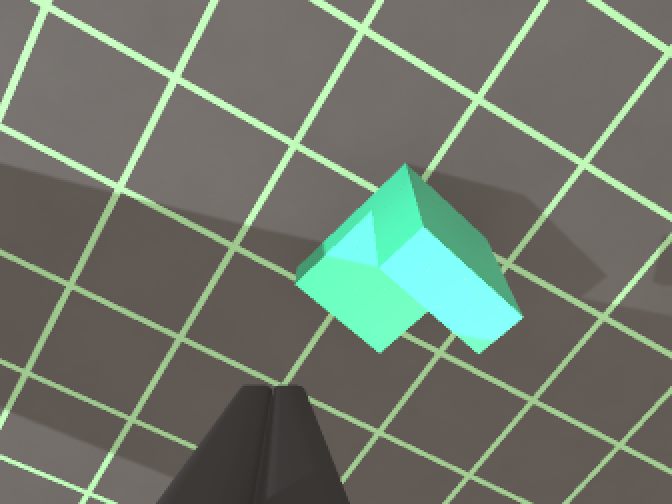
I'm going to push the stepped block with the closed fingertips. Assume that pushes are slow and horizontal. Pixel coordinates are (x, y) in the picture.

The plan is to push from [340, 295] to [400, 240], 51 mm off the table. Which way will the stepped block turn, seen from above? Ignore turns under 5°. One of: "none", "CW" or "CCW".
CW
